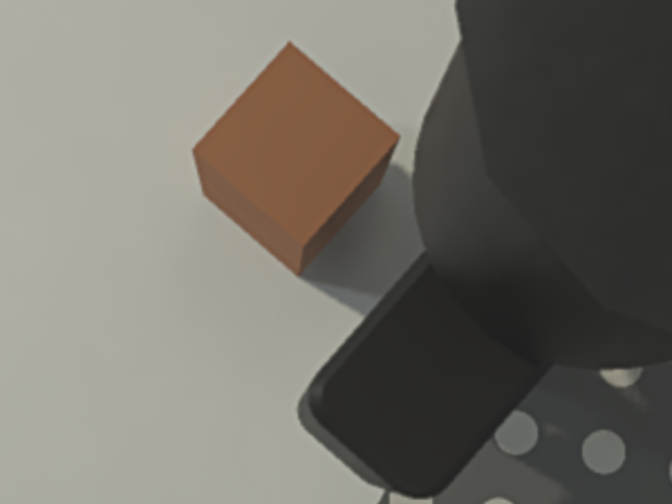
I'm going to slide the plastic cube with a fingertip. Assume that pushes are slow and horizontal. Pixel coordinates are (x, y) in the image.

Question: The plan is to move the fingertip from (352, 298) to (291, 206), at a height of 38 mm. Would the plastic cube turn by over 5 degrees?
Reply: Yes.
